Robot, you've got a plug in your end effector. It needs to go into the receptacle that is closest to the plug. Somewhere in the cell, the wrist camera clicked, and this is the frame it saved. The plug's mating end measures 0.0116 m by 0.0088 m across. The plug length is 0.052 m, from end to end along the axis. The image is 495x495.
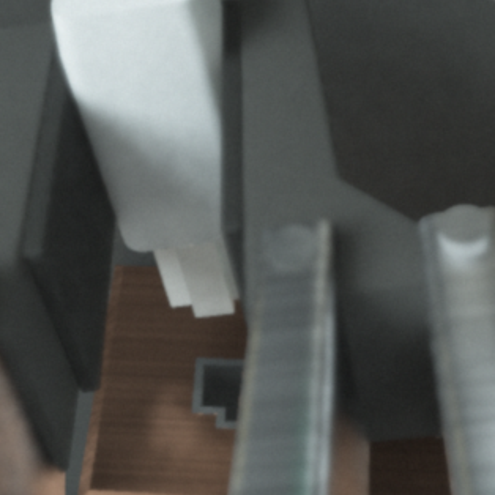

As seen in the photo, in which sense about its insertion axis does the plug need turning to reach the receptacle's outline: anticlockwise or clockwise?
clockwise
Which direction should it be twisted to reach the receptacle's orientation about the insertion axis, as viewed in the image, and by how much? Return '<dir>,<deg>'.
clockwise,2
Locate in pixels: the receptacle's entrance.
(246, 387)
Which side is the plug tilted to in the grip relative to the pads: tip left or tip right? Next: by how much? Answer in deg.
0°
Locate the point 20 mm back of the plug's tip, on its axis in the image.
(185, 179)
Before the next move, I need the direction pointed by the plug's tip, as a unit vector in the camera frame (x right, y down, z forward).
[0.17, 0.76, 0.62]
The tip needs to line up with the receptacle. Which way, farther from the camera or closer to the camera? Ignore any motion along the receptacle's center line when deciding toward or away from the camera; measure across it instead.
Closer
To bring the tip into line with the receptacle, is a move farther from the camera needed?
No
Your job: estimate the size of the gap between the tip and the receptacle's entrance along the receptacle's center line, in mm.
13
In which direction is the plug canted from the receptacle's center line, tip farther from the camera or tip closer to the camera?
Farther
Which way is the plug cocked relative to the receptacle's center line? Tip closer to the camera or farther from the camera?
Farther
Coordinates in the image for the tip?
(215, 283)
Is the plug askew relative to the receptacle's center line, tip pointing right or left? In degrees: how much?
11° right
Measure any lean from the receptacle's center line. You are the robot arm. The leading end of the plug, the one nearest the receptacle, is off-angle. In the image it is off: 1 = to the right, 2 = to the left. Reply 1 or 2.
1
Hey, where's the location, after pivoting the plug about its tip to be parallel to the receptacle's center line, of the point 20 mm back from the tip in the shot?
(216, 170)
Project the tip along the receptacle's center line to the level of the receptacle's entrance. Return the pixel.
(214, 348)
